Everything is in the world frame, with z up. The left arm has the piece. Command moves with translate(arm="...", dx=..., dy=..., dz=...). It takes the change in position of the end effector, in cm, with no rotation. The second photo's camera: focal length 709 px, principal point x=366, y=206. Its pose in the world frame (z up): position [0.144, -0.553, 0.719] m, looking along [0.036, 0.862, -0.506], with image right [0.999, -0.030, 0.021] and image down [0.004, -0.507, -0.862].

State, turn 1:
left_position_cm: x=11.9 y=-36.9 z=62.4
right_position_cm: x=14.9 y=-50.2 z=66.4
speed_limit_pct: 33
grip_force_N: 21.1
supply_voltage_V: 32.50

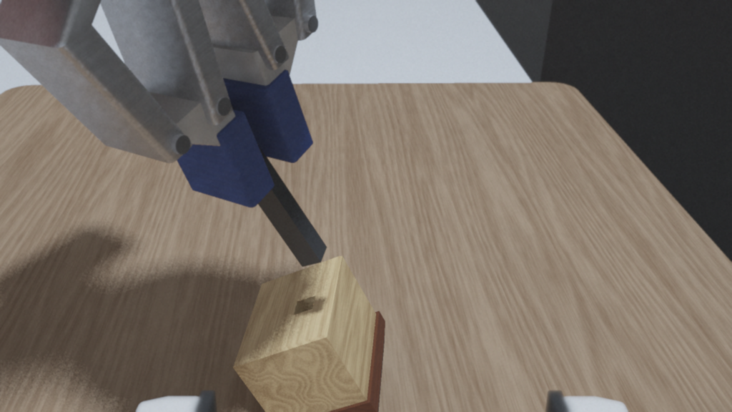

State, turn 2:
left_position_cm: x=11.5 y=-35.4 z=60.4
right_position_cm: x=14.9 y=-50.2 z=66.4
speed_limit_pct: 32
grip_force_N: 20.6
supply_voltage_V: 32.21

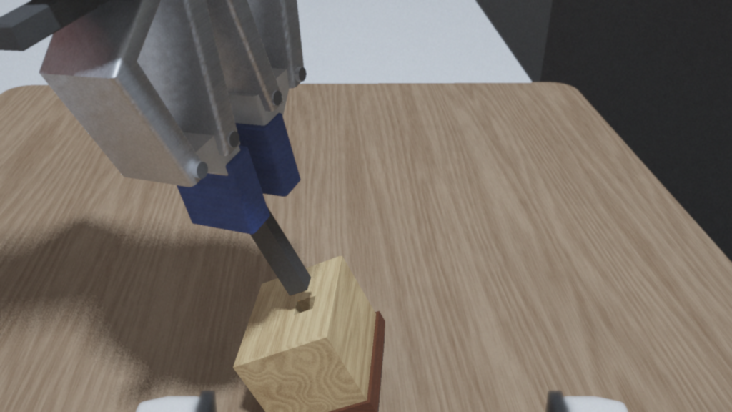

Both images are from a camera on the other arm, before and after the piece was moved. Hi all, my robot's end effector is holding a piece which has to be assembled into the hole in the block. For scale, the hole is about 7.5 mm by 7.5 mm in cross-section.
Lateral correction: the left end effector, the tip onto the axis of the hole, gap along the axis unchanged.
translate(arm="left", dx=-0.2, dy=0.0, dz=-0.1)
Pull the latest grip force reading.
20.6 N
